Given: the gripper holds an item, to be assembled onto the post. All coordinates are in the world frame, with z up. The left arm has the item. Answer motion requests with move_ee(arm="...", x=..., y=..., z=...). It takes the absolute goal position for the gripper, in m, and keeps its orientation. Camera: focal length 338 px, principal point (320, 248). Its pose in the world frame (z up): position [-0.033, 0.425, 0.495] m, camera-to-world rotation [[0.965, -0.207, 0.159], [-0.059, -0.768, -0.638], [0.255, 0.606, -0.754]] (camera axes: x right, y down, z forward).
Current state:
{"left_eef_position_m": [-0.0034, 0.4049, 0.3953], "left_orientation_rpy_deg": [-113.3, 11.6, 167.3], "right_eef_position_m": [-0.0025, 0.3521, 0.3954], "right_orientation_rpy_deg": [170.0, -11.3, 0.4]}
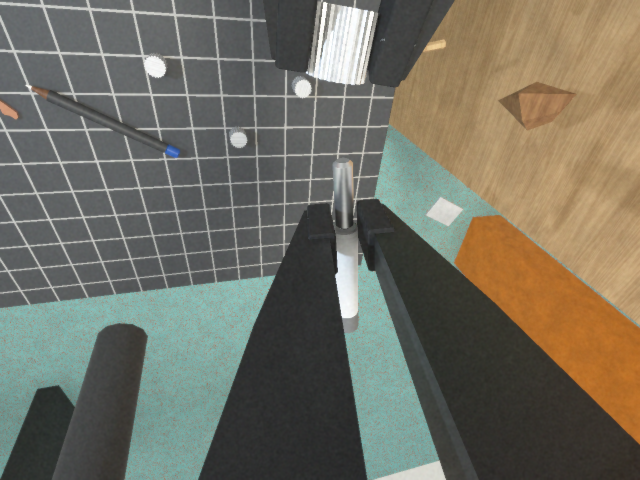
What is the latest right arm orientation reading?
[170.0, -11.3, 0.4]
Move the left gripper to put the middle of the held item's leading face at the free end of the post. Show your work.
Now at [-0.0034, 0.4049, 0.3953]
Move by [0.0013, -0.0247, 0.0013]
x: -0.0034 + 0.0013 = -0.0021
y: 0.4049 - 0.0247 = 0.3802
z: 0.3953 + 0.0013 = 0.3966
So: move_ee(arm="left", x=-0.0021, y=0.3802, z=0.3966)
